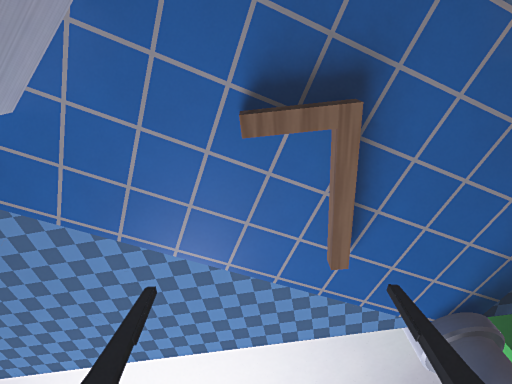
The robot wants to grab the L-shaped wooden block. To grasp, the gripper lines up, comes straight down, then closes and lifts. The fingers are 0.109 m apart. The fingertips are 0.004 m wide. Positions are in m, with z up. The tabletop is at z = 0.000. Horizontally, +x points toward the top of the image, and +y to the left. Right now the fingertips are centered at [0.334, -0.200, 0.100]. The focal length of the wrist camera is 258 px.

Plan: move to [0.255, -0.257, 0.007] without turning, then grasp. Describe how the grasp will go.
The fingers miss it, and close on air.
